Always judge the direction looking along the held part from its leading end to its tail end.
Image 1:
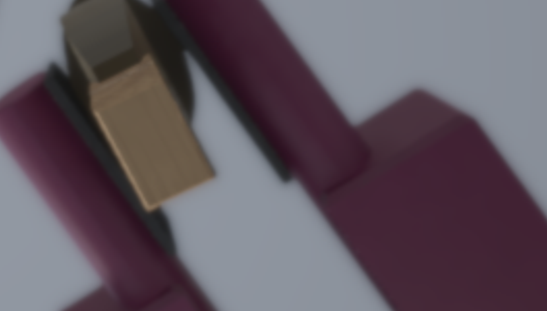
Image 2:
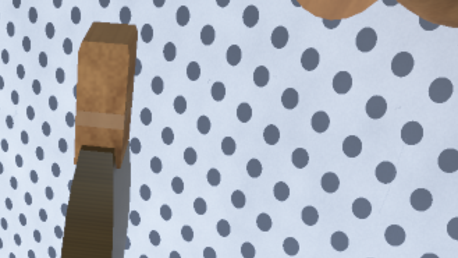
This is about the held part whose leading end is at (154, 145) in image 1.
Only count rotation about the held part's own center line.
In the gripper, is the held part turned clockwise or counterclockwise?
clockwise
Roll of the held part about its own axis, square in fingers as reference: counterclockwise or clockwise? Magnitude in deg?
clockwise, 7°
